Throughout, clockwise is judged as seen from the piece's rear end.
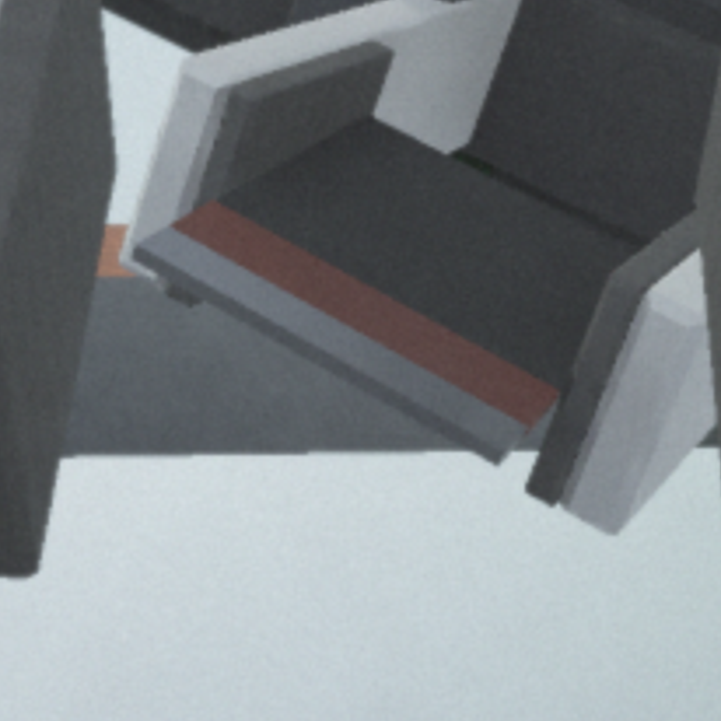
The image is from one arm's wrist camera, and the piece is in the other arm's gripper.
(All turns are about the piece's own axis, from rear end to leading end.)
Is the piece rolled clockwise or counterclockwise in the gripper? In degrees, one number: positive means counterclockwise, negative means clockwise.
2
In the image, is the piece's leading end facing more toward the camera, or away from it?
toward
